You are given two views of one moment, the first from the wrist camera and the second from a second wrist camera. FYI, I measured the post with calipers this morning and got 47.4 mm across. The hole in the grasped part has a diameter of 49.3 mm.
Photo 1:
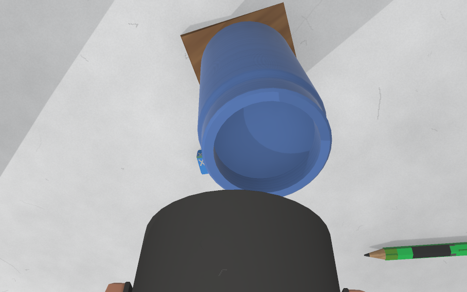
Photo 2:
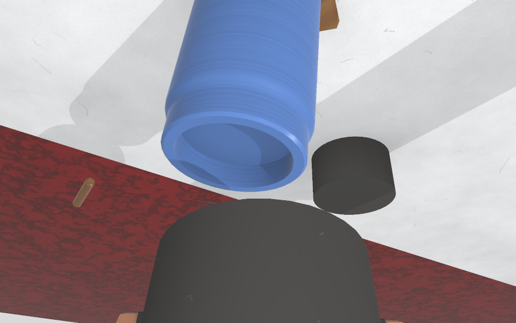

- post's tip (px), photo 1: (267, 150)
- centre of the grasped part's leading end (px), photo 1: (237, 245)
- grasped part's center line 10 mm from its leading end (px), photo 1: (236, 278)
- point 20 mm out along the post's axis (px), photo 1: (275, 184)
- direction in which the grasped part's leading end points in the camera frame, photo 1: [0.03, -0.71, 0.70]
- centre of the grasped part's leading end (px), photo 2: (262, 264)
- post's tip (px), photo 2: (233, 159)
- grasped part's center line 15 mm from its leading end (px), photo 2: (260, 321)
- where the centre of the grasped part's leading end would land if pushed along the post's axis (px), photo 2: (274, 146)
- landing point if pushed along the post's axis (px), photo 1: (231, 173)

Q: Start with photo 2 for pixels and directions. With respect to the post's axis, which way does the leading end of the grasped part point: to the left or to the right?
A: left

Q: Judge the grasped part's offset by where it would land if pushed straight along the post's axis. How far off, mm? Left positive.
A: -12 mm

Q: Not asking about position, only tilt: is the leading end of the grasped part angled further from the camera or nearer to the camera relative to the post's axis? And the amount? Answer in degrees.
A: further, 14 degrees

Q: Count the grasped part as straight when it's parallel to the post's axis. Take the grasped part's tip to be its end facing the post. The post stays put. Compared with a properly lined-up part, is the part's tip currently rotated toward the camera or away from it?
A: The tip is rotated 14° away from the camera.

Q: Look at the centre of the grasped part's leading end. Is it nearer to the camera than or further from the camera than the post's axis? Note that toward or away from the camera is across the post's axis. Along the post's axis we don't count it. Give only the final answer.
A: nearer

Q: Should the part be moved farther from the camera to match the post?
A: Yes

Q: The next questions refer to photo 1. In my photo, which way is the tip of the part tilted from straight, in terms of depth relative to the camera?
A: Toward the camera

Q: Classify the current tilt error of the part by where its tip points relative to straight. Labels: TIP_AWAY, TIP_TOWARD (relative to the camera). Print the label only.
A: TIP_TOWARD

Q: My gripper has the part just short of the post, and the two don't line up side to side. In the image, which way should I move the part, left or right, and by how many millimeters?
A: Right, 14 mm

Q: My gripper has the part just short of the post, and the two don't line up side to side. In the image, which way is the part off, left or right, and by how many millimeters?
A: Left, 14 mm
